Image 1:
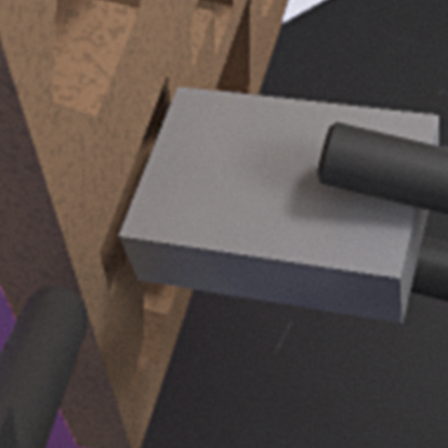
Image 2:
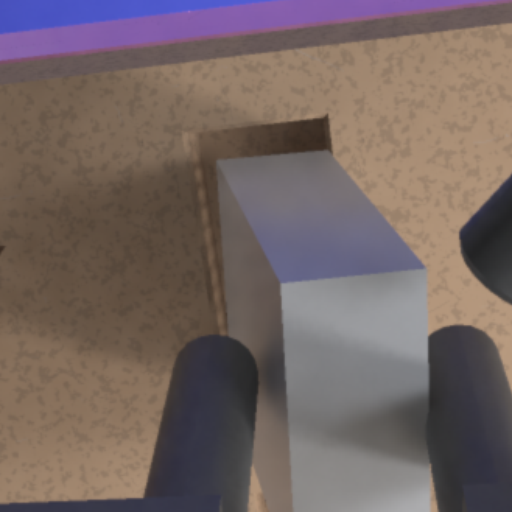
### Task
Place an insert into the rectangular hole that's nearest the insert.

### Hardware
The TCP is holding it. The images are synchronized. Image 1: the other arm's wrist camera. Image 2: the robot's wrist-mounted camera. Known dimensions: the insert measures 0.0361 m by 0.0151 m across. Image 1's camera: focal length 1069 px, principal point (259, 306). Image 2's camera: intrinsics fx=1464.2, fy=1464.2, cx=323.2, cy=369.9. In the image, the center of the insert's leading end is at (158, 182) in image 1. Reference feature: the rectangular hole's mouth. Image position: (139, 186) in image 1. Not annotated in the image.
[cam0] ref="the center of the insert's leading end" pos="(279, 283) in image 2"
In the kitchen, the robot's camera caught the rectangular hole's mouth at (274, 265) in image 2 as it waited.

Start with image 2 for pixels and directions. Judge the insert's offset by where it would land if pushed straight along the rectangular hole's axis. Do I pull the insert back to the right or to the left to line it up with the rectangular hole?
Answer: left
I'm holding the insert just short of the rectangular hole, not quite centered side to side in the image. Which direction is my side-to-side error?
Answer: Rightward.
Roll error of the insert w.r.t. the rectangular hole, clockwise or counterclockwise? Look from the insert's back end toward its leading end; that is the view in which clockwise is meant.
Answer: Clockwise
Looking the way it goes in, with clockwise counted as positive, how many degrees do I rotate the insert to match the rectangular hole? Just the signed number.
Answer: -4
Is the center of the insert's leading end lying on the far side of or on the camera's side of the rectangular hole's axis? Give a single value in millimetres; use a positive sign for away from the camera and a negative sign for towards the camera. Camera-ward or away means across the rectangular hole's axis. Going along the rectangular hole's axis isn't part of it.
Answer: +1.4
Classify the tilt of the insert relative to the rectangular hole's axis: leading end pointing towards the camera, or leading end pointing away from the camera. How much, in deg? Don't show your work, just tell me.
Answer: 1 degree away
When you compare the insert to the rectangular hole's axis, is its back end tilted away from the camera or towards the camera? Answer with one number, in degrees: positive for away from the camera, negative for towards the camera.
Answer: -1
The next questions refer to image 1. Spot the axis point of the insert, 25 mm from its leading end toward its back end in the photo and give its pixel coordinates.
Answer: (281, 199)
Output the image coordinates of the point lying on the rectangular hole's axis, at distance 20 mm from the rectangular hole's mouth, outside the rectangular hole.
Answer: (237, 211)
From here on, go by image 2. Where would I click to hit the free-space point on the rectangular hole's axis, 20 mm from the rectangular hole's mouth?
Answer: (270, 314)
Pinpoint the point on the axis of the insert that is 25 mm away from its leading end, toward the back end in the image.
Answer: (313, 348)
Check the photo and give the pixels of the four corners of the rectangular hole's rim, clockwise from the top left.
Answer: (187, 134), (323, 118), (355, 386), (229, 400)
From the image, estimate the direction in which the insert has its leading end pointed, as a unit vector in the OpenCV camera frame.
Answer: [-0.19, -0.37, 0.91]
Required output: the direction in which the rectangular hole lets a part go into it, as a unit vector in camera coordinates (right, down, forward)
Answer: [-0.01, -0.38, 0.92]
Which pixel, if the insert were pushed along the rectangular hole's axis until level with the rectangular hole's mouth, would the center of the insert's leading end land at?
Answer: (280, 275)
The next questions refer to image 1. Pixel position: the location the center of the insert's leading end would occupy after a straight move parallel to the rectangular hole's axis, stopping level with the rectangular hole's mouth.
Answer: (141, 178)
